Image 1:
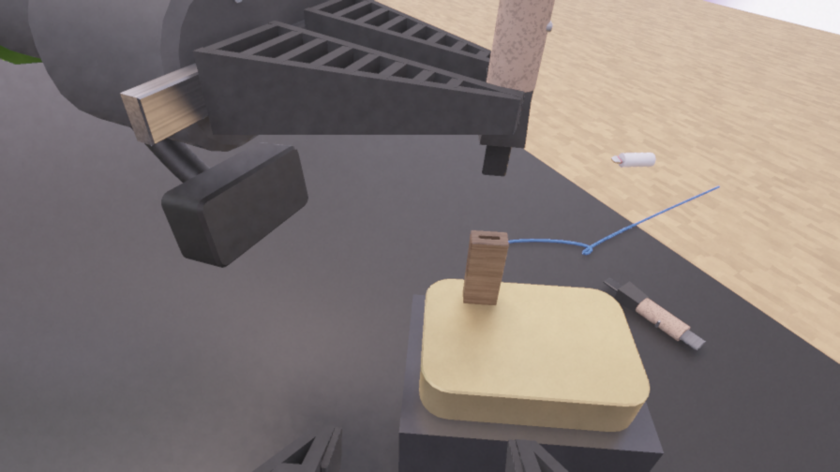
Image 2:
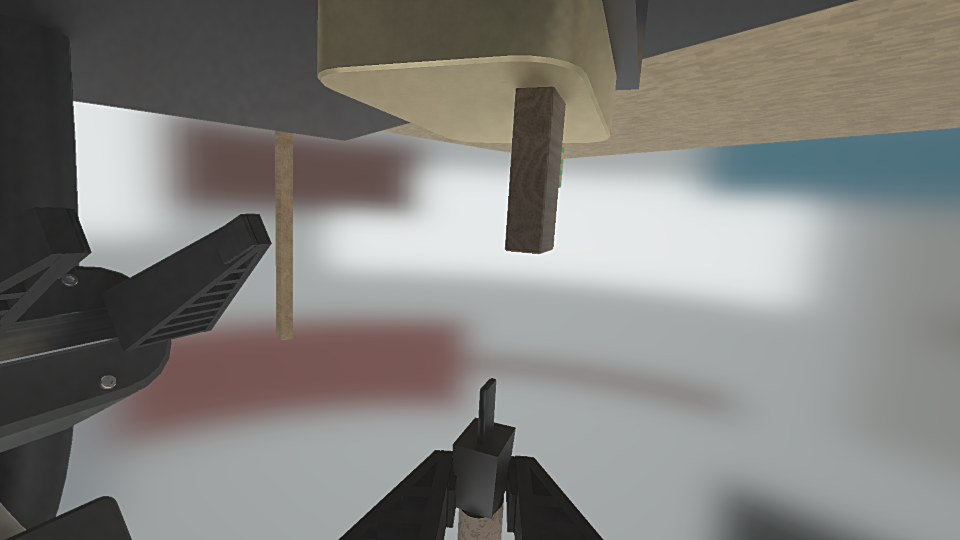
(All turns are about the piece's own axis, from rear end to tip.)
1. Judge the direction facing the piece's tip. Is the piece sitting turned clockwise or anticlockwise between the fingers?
clockwise

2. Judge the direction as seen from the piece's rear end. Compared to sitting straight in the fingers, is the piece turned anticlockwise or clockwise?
anticlockwise

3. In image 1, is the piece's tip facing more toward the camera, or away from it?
away
